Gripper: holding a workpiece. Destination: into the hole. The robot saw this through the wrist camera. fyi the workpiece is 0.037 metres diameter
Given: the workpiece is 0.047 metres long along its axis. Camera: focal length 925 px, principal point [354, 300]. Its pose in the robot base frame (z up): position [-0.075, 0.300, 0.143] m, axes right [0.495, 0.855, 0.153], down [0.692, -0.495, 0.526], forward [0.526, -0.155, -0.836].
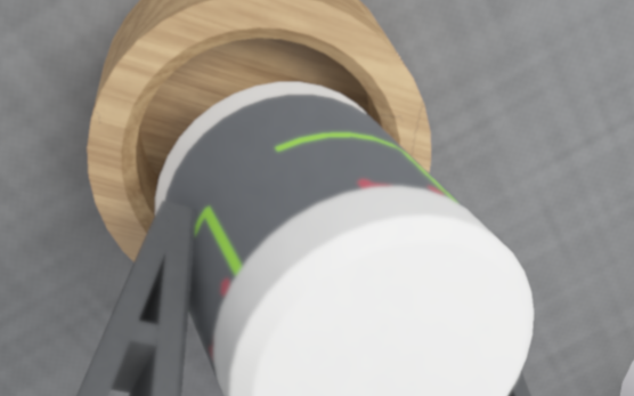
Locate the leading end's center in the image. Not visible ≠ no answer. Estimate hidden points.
[275, 196]
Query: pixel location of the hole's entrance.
[264, 167]
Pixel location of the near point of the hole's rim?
[241, 43]
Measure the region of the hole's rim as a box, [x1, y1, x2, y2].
[135, 42, 388, 275]
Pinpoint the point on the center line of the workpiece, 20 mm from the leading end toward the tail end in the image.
[317, 259]
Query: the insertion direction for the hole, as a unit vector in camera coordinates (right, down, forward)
[-0.15, -0.53, 0.84]
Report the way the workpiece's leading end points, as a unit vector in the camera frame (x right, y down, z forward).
[-0.35, -0.51, 0.79]
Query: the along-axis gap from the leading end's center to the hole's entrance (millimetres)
4
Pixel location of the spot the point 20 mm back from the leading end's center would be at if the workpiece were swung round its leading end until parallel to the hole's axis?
[287, 261]
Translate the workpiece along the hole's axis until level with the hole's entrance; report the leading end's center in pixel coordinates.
[273, 186]
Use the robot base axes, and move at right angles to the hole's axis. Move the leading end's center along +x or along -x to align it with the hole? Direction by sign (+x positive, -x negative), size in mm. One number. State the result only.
-4
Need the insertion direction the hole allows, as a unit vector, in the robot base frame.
[0.00, 0.00, -1.00]
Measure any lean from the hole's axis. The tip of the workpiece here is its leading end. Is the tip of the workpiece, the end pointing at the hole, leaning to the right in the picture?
No
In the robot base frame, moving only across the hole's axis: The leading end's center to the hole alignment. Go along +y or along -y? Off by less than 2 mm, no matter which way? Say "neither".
neither
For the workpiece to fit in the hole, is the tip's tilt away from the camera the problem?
No
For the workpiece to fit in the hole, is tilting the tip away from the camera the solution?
Yes
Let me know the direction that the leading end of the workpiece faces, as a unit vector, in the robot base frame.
[-0.11, -0.17, -0.98]
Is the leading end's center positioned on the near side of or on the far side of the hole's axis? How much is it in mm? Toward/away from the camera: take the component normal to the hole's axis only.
3 mm to the far side
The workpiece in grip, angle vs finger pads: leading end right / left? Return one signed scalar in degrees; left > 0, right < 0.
8
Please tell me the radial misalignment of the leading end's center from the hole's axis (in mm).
4
